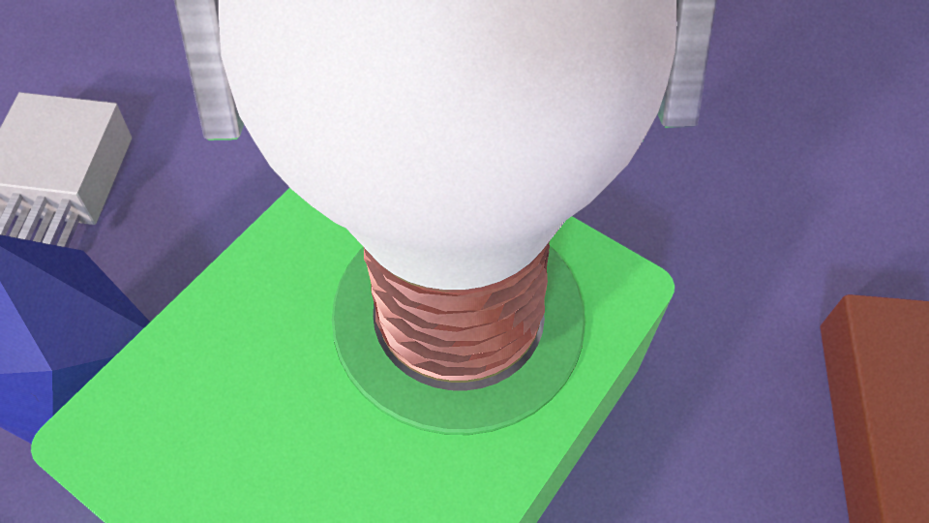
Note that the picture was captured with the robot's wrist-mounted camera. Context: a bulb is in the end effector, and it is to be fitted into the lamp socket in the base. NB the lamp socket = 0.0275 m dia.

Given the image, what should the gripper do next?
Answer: Swing the bulb's back end 3° right and 3° towards the camera, pivoting on its lower end. Move the bulb 3 mm away from the camera. Then push it straight in.
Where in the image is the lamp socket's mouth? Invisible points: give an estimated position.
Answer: (458,311)
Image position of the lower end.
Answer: (459,312)
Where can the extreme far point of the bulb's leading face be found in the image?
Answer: (462,250)
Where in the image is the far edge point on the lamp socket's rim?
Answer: (462,239)
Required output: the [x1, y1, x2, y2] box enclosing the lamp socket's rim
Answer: [373, 239, 544, 390]
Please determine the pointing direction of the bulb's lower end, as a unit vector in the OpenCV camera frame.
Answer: [0.02, 0.58, 0.82]
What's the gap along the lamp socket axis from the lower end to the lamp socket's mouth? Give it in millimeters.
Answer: 5 mm
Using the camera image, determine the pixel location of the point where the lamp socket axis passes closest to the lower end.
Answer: (459,297)
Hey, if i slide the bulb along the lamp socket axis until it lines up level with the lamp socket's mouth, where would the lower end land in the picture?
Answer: (459,326)
